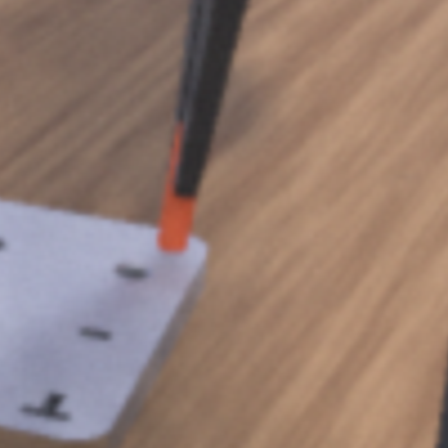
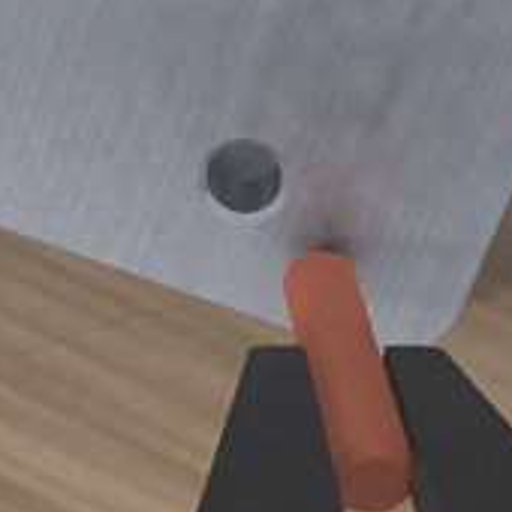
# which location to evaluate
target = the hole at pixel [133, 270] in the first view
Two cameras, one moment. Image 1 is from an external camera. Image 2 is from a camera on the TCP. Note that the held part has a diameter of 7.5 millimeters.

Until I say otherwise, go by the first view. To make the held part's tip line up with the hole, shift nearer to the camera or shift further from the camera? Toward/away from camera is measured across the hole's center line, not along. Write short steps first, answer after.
The first view: tip at (170, 250), hole at (133, 270)
The second view: tip at (318, 277), hole at (243, 181)
Let g be the gap along the axis, d the offset away from the first view's camera, and s the offset to the right in the first view
s ≈ 8.3 mm
In the first view it looks 5.7 mm out along the axis: 0.9 g + 0.44 d = 5.7
In the second view it looks 8.2 mm across the axis (right is positive): 1.0 d - 0.07 s = 8.2
Solving: g = 2.0 mm, d = 8.8 mm
Answer: nearer
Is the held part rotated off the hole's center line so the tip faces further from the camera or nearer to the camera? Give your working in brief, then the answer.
If it were straight, the held part would be seen about 65° from end-on
It's seen about 73° from end-on
Its back end leans 73 - 65 = 8° further from the camera, so its tip points nearer to the camera
Answer: nearer
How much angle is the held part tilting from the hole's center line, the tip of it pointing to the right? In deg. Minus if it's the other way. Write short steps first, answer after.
Tip at (170, 250)
10 mm back along its center line: (178, 210)
If it were straight, that would be at (174, 211)
The difference has a component of 3.4 px to the right
At about 4.25 px/mm, that's 3.4 / 4.25 = 0.8 mm
Its back end leans asin(0.8 / 10) = 5° that way, so its tip points to the left
Answer: -5
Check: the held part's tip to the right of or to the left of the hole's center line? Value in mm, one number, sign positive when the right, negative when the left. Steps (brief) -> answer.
Tip at (170, 250), hole at (133, 270)
Gap along the axis ≈ 2.1 mm
Pushed straight in, it lands at (169, 258)
Its miss has a component of 35.0 px to the right
Scale that way ≈ 4.24 px/mm
Offset = 35.0 / 4.24 = 8.3 mm
Answer: +8.3
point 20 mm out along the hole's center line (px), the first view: (140, 193)
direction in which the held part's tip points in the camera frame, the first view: [-0.14, 0.93, 0.34]
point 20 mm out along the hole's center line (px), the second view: (237, 271)
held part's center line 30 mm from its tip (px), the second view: (370, 474)
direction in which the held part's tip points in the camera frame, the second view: [0.00, -0.35, 0.94]
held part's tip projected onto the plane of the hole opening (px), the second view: (318, 268)
